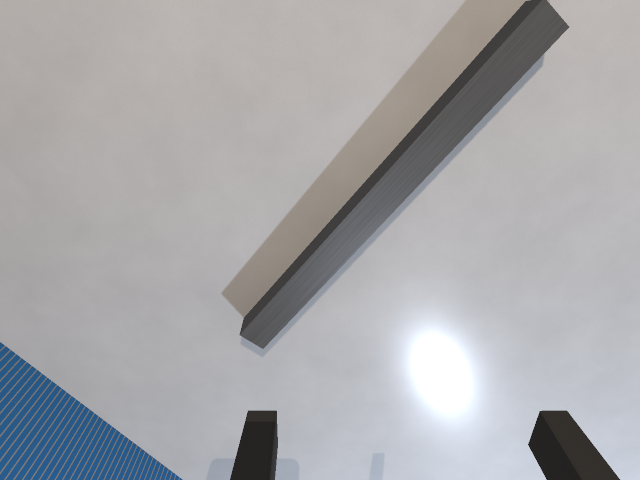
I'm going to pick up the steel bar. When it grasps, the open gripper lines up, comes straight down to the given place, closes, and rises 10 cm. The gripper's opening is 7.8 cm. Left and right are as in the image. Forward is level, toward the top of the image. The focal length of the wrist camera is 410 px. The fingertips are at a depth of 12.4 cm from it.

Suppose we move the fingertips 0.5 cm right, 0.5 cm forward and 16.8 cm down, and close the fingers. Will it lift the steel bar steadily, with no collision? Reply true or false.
false

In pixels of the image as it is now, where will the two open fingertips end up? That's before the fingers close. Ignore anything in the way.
[305, 208] and [422, 209]

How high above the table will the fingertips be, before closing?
0.9 cm

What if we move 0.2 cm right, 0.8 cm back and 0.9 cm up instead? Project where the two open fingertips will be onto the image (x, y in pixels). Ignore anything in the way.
[283, 472] and [550, 472]

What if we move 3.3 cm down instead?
[284, 353] and [491, 354]

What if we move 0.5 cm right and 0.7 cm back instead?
[293, 444] and [543, 444]

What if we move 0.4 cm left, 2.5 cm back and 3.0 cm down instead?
[277, 409] and [474, 410]

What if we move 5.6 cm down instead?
[287, 315] and [470, 316]
